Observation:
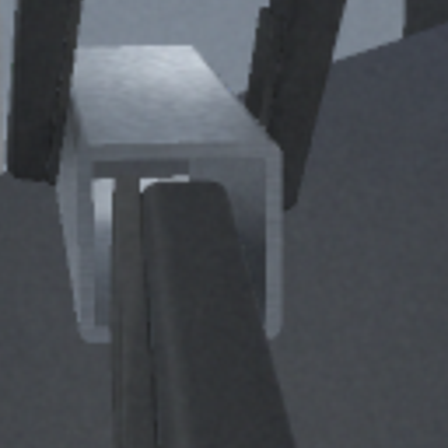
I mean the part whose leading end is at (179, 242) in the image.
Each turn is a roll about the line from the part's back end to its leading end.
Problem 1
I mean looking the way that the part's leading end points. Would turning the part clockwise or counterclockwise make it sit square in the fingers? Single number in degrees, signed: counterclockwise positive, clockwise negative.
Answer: 9
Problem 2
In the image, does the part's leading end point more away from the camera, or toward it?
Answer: Toward
